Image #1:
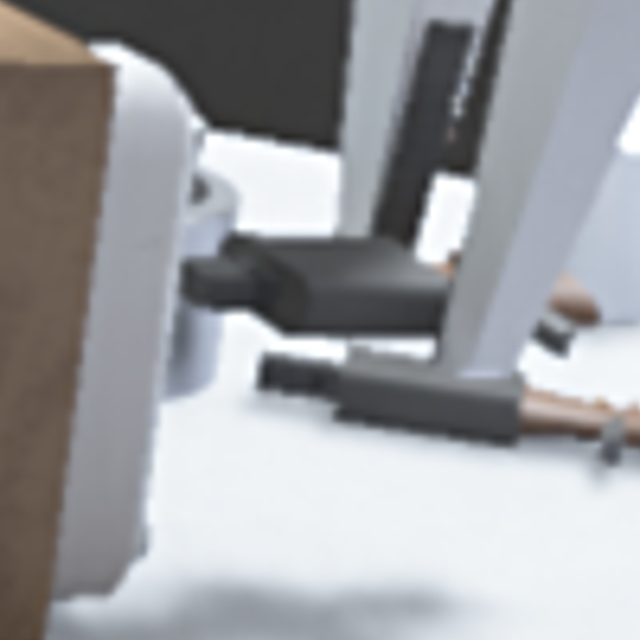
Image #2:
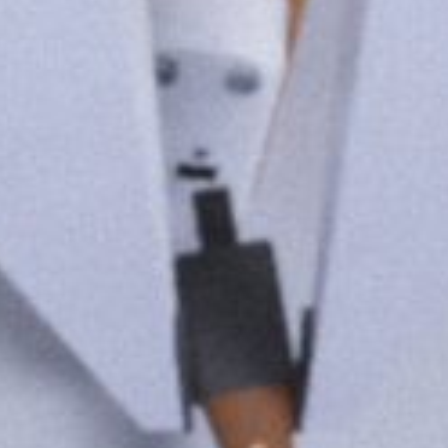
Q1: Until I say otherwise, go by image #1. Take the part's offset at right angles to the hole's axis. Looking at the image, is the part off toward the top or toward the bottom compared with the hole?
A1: It's off toward the top of the image.
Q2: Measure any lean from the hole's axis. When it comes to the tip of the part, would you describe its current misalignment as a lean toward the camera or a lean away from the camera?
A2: Toward
